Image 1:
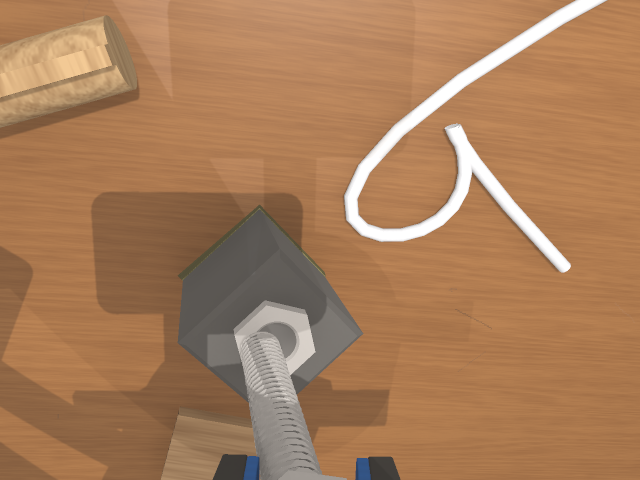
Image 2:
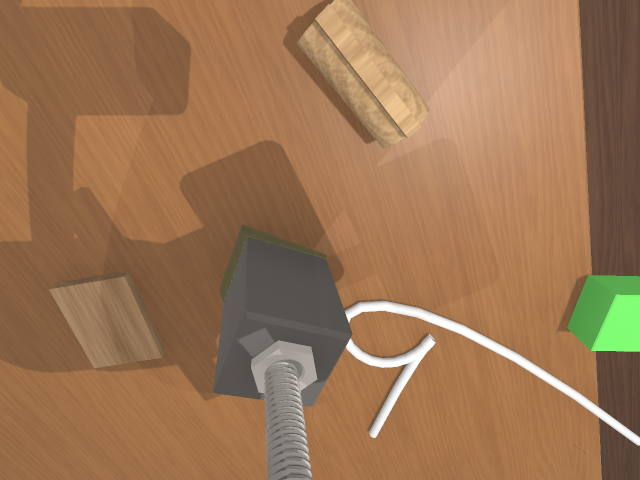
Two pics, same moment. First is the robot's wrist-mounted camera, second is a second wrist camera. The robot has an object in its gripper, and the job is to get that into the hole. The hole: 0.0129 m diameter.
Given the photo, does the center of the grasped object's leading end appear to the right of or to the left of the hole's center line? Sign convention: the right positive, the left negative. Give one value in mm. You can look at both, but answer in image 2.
-1.5
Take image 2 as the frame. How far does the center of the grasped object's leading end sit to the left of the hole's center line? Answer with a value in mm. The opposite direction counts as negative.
1.5
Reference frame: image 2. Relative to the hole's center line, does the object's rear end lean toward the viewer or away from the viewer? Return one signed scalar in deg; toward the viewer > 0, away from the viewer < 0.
0
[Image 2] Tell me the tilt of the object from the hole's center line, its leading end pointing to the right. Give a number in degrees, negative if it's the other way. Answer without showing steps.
0
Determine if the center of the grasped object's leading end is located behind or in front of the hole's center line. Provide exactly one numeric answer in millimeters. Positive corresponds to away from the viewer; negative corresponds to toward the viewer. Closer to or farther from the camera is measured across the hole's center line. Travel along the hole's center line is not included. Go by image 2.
-4.8
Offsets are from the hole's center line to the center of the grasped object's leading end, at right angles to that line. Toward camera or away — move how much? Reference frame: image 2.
4.8 mm away from the camera.
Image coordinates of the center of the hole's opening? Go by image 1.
(275,343)
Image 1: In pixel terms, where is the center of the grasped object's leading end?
(260,348)
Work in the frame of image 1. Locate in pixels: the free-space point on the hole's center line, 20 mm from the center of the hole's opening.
(286,377)
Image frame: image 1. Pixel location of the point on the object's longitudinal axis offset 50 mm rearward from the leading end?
(287,460)
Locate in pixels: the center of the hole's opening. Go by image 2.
(285,374)
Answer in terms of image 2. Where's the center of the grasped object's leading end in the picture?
(281,373)
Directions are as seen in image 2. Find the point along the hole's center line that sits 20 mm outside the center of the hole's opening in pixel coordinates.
(290,423)
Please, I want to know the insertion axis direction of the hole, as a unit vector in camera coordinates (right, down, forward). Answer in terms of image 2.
[-0.16, -0.46, 0.88]
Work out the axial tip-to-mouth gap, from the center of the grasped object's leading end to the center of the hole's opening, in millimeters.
3.7 mm
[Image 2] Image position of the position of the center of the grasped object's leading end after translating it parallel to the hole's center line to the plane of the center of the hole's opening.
(280,365)
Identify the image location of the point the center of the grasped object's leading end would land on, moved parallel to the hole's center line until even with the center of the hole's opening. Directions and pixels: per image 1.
(259,343)
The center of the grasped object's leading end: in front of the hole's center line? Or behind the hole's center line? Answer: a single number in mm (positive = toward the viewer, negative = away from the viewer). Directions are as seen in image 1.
1.7
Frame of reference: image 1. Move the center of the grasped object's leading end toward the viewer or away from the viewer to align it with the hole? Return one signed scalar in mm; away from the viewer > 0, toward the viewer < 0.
1.7
